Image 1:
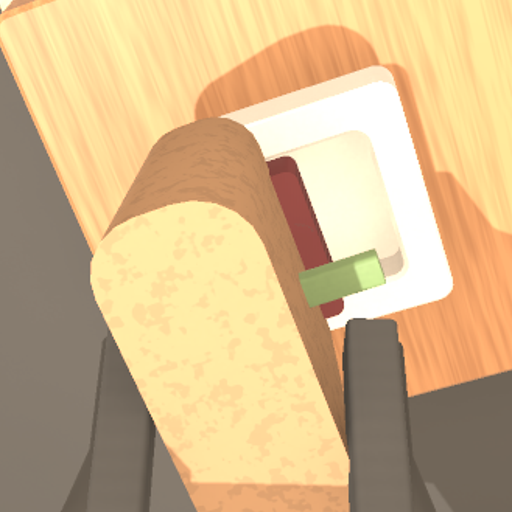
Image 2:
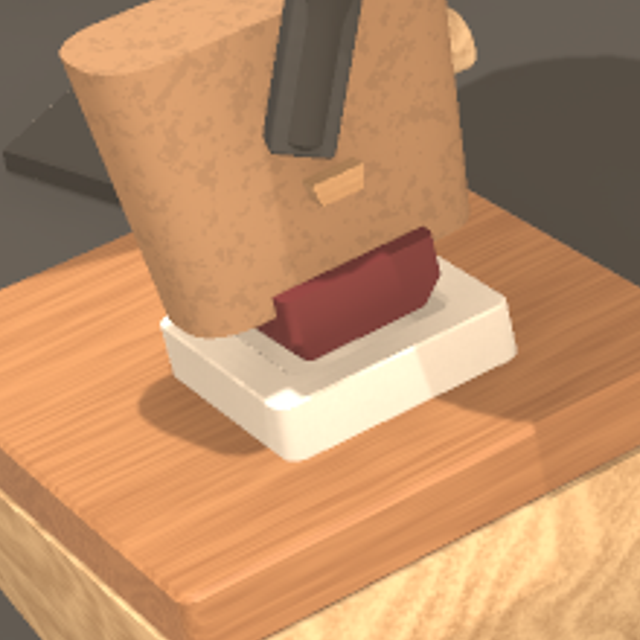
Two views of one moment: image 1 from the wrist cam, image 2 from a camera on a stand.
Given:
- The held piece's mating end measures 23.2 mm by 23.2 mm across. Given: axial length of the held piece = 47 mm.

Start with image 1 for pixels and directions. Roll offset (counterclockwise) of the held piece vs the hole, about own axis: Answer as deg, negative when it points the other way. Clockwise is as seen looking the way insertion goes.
1
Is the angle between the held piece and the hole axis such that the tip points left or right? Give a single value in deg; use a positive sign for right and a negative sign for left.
-1
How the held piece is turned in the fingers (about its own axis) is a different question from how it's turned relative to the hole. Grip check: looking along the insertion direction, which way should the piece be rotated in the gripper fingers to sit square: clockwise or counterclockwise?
Clockwise
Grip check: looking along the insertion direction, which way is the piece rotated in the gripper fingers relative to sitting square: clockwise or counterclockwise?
Counterclockwise
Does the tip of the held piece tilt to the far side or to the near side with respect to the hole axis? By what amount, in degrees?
0°
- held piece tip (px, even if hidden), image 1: (243, 238)
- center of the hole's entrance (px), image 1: (308, 227)
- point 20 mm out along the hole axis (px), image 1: (311, 287)
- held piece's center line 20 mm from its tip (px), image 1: (241, 299)
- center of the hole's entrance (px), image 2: (330, 309)
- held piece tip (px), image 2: (333, 310)
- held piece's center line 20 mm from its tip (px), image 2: (300, 178)
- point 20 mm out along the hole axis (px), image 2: (299, 181)
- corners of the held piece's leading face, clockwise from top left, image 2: (237, 317), (357, 261), (430, 303), (308, 363)
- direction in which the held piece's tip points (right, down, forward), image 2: [0.16, 0.86, 0.48]
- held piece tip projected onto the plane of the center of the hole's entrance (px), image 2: (341, 341)
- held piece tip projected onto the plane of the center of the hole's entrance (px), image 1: (244, 225)
